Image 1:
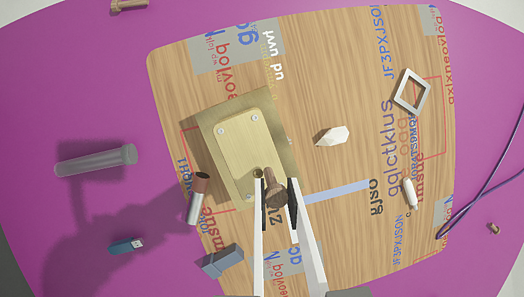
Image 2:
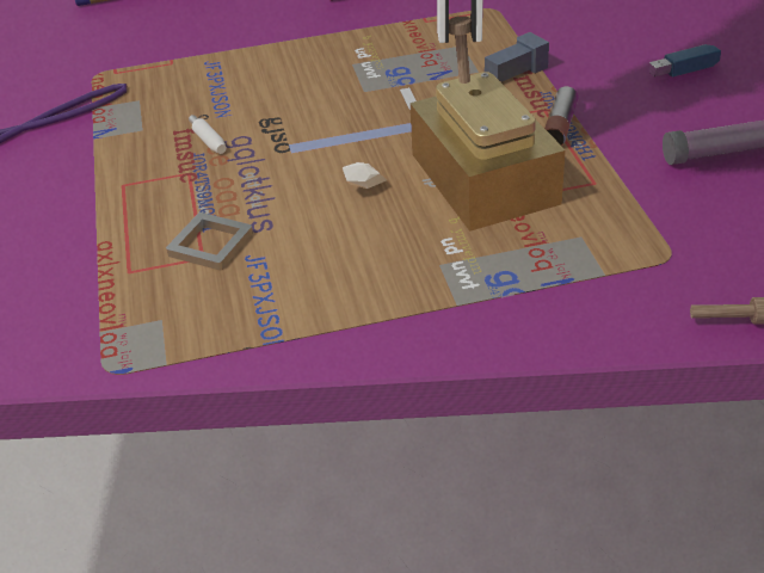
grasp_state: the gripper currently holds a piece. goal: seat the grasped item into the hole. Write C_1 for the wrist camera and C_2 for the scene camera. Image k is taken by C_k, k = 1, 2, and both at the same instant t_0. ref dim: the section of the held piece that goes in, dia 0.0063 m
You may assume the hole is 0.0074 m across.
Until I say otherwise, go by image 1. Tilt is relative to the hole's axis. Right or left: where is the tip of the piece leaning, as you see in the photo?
left

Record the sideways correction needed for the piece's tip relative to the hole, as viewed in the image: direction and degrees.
Right, 3°

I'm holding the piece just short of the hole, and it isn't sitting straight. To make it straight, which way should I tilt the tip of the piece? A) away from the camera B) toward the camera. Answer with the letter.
A

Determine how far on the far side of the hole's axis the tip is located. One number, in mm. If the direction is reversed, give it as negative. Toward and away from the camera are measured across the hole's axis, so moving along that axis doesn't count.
-4.7

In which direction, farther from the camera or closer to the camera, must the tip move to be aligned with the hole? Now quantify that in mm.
Farther, 4.7 mm
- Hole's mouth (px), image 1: (258, 173)
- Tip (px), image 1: (267, 171)
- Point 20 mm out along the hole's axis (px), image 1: (259, 184)
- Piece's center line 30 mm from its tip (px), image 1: (275, 194)
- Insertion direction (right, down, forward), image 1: [-0.05, -0.25, 0.97]
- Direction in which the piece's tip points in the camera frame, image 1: [-0.12, -0.34, 0.93]
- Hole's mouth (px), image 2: (475, 92)
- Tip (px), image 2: (464, 81)
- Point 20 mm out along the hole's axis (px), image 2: (475, 60)
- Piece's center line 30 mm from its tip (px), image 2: (460, 29)
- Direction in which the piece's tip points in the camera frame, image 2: [0.13, 0.81, 0.57]
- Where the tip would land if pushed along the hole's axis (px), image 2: (465, 98)
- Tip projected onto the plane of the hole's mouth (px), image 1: (266, 165)

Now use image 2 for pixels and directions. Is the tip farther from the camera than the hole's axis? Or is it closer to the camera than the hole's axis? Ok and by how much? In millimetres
Closer, 6.0 mm
